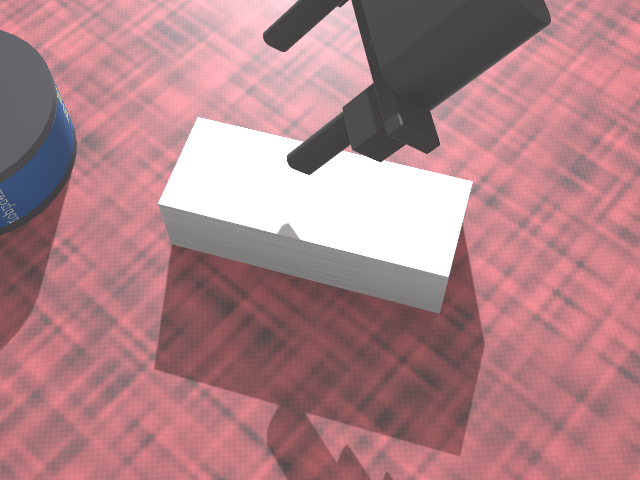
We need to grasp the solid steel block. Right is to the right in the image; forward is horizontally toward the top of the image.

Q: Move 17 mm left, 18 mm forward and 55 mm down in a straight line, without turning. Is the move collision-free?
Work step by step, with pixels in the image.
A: Path of the gripper's tip: (284, 102) to (251, 153)
Height above the table: 66 mm to 11 mm
After 36 mm, a finger hits the solid steel block at (287, 195).
Answer: No
